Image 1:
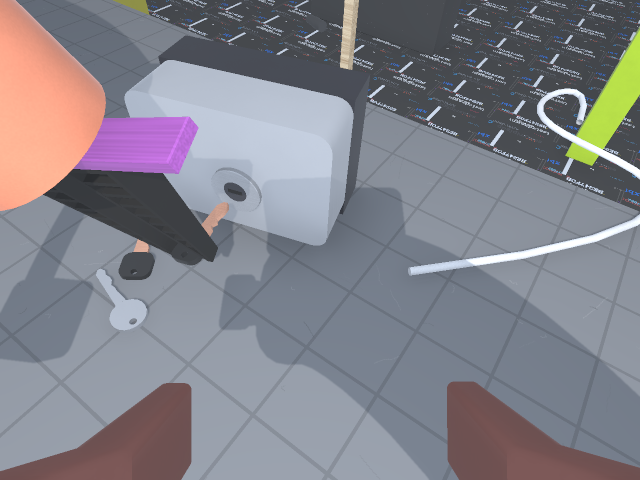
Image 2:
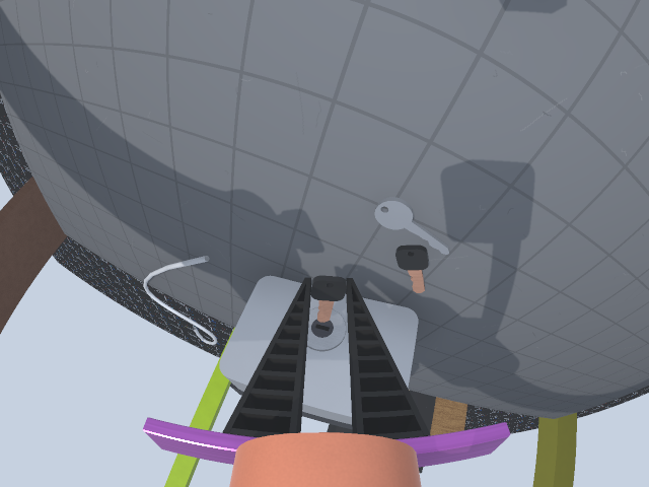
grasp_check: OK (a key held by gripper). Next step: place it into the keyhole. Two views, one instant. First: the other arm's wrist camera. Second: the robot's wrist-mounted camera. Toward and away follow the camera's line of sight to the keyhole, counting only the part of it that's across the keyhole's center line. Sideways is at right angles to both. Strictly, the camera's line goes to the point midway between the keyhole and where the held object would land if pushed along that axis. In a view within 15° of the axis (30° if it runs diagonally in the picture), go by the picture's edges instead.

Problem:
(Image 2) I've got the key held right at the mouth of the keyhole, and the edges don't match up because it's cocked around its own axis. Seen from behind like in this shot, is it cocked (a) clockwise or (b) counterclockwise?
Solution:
b
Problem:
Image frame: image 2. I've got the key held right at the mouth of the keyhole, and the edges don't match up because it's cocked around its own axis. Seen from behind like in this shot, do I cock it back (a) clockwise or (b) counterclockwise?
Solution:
a
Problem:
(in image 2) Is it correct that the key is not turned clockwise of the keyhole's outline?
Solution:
Yes
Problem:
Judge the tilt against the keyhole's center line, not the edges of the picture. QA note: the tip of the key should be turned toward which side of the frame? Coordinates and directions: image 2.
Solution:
Right
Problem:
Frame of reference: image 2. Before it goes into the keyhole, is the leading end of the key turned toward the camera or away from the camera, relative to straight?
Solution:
toward
